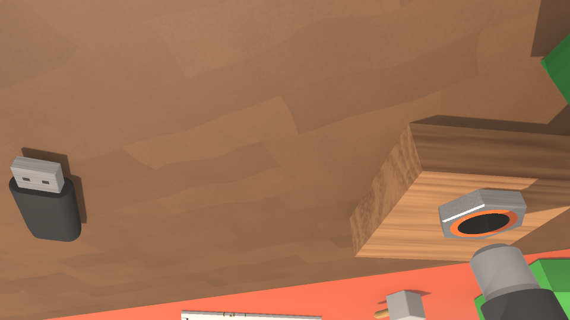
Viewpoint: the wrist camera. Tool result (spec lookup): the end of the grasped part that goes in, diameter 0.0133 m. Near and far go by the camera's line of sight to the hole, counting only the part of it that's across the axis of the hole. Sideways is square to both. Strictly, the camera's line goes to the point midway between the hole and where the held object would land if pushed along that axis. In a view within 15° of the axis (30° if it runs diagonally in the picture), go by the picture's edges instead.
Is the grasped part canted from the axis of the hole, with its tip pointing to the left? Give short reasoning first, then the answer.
Tip at (491, 251)
10 mm back along its center line: (508, 286)
If it were straight, that would be at (504, 287)
The difference has a component of 4.0 px to the right
At about 4.27 px/mm, that's 4.0 / 4.27 = 0.9 mm
Its back end leans asin(0.9 / 10) = 5° that way, so its tip points to the left
=> yes

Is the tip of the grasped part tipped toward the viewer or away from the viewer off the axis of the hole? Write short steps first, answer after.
If it were straight, the grasped part would be seen about 72° from end-on
It's seen about 69° from end-on
Its back end leans 72 - 69 = 3° toward the viewer, so its tip points away from the viewer
=> away
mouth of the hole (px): (483, 224)
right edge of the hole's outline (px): (509, 218)
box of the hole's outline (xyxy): [457, 213, 509, 234]
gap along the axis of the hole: 7.9 mm
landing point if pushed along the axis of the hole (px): (481, 225)
